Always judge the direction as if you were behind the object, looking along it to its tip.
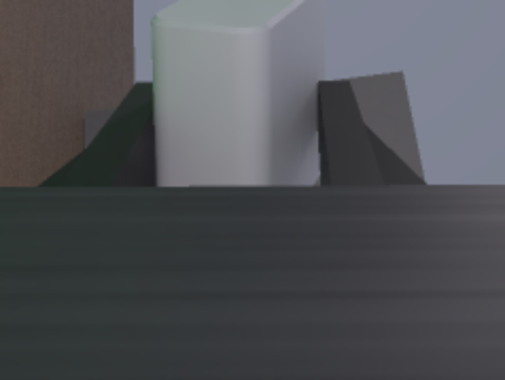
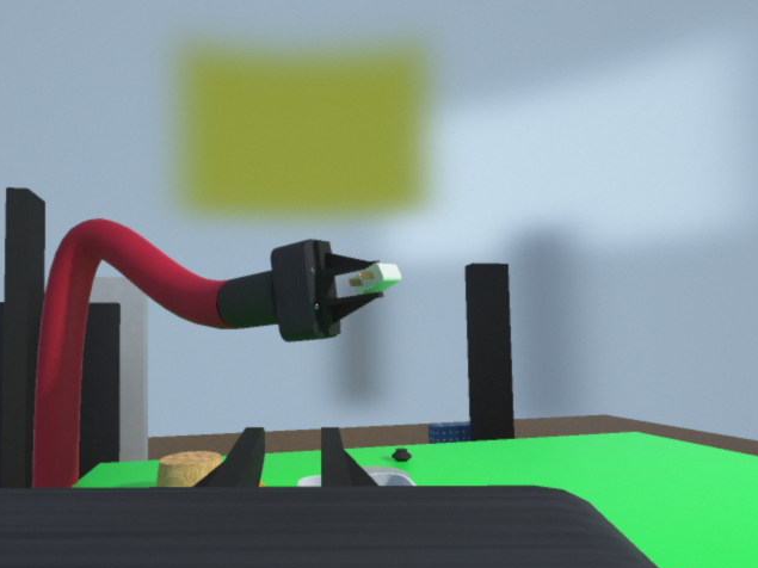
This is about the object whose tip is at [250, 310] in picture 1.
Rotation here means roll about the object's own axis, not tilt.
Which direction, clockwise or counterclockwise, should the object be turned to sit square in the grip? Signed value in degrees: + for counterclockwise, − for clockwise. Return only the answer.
19
